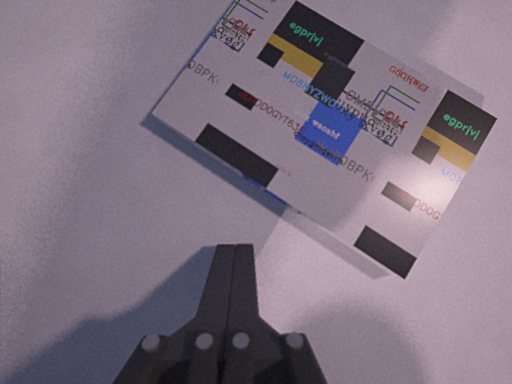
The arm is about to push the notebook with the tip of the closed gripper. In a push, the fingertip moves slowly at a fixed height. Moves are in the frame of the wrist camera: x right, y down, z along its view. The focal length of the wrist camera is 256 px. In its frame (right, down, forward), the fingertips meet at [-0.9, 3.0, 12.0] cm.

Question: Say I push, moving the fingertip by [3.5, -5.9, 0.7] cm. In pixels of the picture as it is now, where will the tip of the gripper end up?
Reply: [307, 134]

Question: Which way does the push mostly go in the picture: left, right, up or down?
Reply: up

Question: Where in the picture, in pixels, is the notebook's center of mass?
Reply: [320, 120]

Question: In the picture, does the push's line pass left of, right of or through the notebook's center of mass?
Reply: Through it

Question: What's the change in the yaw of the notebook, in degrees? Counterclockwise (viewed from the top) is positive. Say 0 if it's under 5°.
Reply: 0

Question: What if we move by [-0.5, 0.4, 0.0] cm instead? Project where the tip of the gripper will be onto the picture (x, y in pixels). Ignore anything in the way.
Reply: [224, 263]

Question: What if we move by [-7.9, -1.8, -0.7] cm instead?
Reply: [55, 218]
